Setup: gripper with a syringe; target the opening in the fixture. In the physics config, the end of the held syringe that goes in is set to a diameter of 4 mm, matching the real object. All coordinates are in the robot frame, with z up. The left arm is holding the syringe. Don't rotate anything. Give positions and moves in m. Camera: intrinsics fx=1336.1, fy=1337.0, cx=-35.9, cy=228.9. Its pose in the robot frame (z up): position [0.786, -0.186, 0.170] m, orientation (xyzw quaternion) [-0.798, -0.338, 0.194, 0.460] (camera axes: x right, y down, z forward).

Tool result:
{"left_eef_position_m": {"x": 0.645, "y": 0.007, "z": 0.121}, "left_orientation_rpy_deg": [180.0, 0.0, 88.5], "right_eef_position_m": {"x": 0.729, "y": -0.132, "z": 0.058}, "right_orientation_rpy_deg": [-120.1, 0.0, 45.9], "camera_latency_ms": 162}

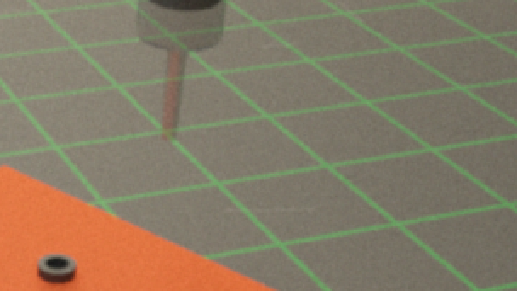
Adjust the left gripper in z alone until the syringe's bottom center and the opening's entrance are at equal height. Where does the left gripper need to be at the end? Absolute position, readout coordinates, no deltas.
{"x": 0.645, "y": 0.007, "z": 0.106}
